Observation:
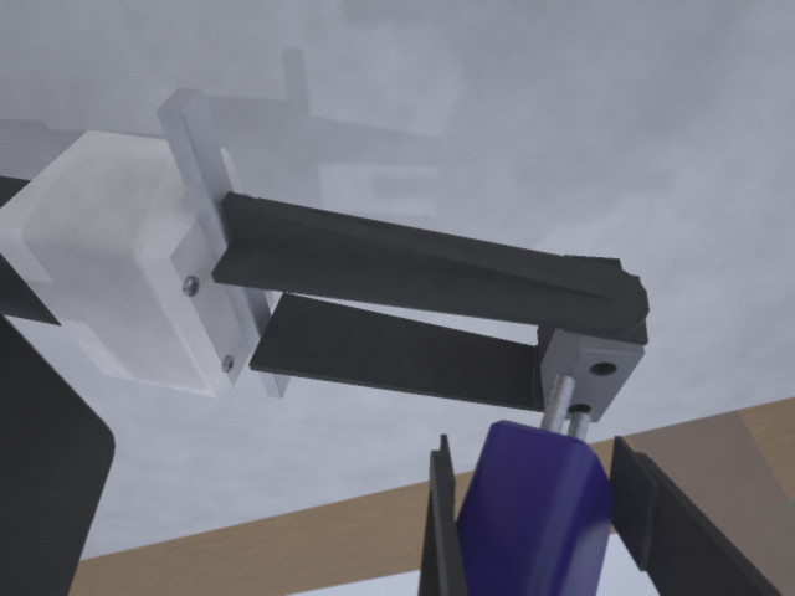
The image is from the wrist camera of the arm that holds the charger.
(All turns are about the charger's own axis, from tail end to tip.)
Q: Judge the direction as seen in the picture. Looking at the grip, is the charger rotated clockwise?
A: no
